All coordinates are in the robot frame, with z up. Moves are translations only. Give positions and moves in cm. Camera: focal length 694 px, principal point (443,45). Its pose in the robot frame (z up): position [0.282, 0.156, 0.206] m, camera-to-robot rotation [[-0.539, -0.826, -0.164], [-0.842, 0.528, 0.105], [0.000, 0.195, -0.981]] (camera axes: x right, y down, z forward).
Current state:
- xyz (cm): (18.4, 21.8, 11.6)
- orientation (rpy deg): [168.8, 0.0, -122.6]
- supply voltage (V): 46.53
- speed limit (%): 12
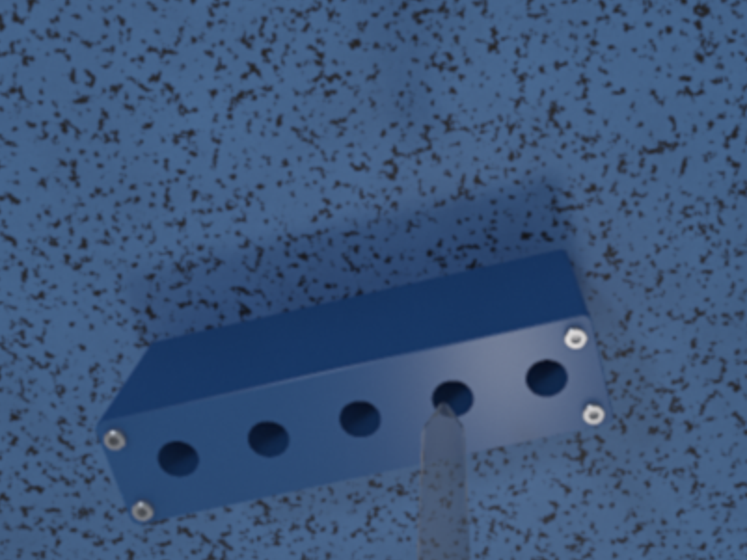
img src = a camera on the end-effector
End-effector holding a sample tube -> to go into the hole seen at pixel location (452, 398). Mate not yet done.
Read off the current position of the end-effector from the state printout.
(18.4, 21.8, 11.6)

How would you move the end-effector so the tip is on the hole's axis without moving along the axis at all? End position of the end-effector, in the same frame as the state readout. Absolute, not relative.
(16.7, 22.6, 11.6)

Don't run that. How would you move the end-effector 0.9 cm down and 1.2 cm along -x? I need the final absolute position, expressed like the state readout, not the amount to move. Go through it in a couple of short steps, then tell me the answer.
Now at (18.4, 21.8, 11.6)
Move by (-1.2, 0.0, -0.9)
x: 18.4 - 1.2 = 17.2
y: 21.8 + 0.0 = 21.8
z: 11.6 - 0.9 = 10.7
Final answer: (17.2, 21.8, 10.7)
